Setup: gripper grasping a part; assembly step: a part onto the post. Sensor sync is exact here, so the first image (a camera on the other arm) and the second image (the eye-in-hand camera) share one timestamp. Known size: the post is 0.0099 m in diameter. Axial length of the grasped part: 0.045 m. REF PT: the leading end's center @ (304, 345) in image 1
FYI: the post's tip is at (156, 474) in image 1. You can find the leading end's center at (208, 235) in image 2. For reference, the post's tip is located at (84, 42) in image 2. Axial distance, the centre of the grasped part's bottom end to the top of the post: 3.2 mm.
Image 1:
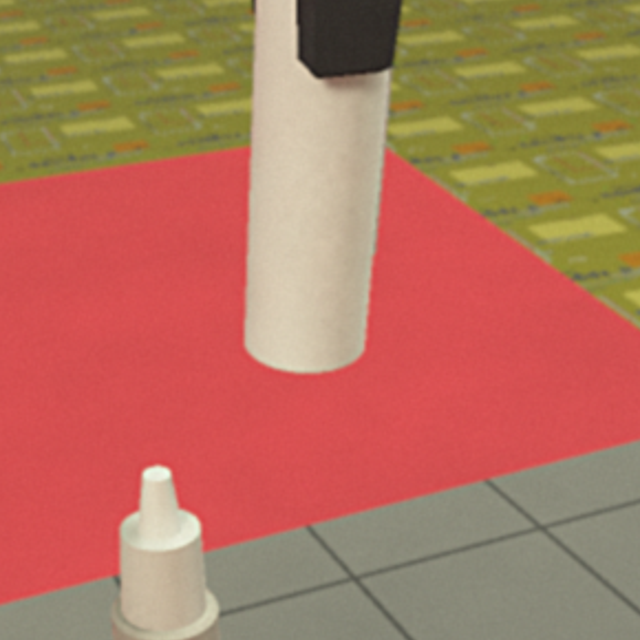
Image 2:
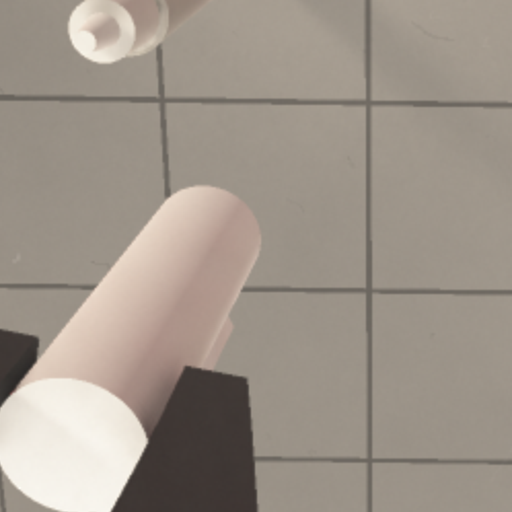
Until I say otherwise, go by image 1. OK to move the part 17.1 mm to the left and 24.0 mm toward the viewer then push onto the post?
No. Swing the part's back end 3° to the left and 2° away from the viewer, pivoting on its leading end. Then make that move, and slide it straight on.
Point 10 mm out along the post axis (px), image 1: (151, 391)
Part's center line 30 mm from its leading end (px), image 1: (319, 95)
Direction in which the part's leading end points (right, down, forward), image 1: [0.01, 0.80, 0.60]
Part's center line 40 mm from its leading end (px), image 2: (91, 415)
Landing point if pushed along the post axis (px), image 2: (213, 225)
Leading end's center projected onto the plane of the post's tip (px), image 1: (304, 369)
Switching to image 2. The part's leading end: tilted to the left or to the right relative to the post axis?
Right
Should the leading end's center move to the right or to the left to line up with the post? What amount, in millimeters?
Left, 15.0 mm
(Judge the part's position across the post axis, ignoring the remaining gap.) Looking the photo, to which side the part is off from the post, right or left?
Right
